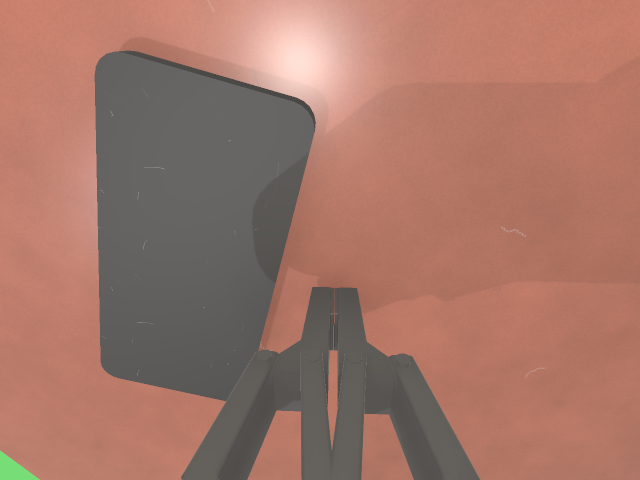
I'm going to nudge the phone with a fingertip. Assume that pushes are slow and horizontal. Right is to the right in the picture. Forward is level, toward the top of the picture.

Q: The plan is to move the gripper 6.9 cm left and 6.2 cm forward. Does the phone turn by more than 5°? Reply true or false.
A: true
